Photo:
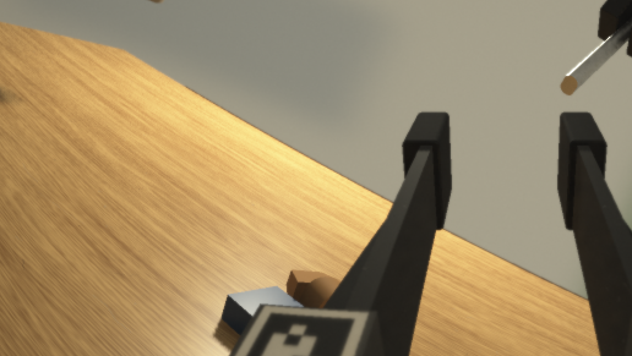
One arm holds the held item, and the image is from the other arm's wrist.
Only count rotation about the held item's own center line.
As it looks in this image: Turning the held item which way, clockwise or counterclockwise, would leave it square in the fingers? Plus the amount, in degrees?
9.3 degrees counterclockwise
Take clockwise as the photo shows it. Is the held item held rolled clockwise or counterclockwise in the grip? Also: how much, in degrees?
9.3 degrees clockwise
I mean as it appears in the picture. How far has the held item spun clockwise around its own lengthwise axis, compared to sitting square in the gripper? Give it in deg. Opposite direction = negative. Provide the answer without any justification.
9.3
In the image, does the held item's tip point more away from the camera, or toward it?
toward
